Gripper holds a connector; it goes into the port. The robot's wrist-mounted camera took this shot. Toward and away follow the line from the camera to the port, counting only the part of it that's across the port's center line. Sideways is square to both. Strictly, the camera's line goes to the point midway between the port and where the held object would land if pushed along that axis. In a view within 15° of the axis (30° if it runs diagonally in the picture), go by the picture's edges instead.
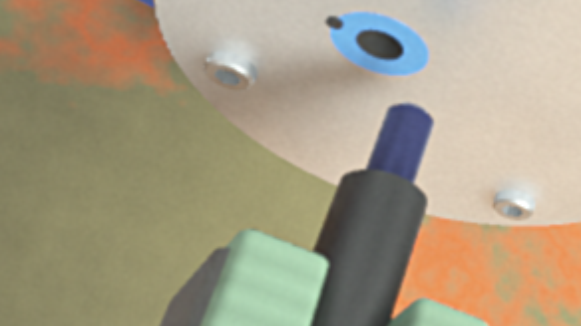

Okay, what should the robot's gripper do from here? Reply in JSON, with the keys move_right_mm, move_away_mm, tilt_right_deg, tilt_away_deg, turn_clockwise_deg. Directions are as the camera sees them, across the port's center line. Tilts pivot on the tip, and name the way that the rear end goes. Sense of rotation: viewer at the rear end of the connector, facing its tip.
{"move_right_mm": -6.0, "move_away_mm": 0.1, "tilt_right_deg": 0, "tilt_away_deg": 0, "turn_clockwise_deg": 0}
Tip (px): [412, 112]
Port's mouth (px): [380, 44]
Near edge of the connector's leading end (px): [415, 104]
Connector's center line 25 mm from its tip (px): [342, 311]
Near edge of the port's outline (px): [384, 31]
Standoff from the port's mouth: 7.5 mm
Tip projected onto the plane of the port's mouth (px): [429, 61]
